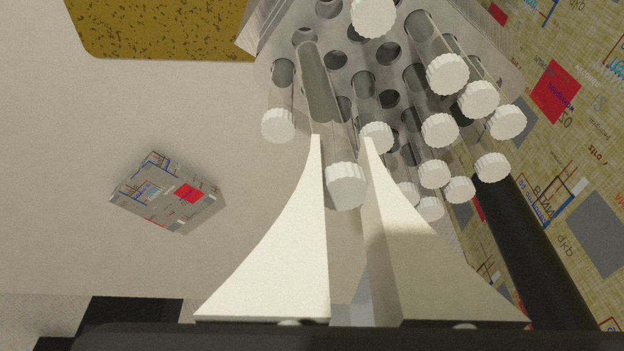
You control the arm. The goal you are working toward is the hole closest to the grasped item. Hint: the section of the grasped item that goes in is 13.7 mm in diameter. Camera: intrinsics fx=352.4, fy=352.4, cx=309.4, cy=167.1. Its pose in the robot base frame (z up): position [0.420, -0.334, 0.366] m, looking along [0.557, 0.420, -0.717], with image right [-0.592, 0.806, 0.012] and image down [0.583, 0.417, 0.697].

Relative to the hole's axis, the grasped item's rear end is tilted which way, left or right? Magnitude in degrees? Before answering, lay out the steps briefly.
Tip at [307, 51]
50 mm back along its center line: [320, 99]
If it were straight, that would be at [308, 101]
The difference has a component of 11.9 px right
At about 2.2 px/mm, that's 11.9 / 2.2 = 5.4 mm
Its rear end leans asin(5.4 / 50) = 6° that way, so its tip points left
=> right, 6°

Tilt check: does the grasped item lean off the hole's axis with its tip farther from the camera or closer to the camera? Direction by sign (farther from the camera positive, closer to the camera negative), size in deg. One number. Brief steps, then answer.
Tip at [307, 51]
50 mm back along its center line: [320, 99]
If it were straight, that would be at [308, 101]
The difference has a component of 1.5 px closer to the camera
At about 1.87 px/mm, that's 1.5 / 1.87 = 0.8 mm
Its rear end leans asin(0.8 / 50) = 1° that way, so its tip points farther from the camera
=> 1

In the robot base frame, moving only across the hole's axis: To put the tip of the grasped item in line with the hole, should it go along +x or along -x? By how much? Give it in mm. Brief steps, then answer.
Move right ≈ -1.5 mm, along [-0.59, 0.80, 0.00]
Move farther from the camera ≈ -0.8 mm, along [0.80, 0.59, 0.00]
x: -1.5 × -0.59 + -0.8 × 0.8 = 0.2 mm
=> +x, 0.2 mm

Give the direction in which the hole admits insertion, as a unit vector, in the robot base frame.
[0.00, 0.00, -1.00]

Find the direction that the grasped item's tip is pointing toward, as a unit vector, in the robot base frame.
[0.08, -0.08, -0.99]

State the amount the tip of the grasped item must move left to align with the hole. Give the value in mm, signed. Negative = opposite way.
1.5
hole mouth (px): [304, 40]
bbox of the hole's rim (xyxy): [291, 27, 318, 53]
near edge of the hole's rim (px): [304, 27]
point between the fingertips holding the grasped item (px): [338, 151]
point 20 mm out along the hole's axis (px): [304, 57]
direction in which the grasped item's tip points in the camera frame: [-0.12, -0.68, 0.72]
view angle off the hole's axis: 24°
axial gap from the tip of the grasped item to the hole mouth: 11.5 mm
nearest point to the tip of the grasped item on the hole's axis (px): [304, 49]
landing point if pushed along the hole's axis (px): [307, 42]
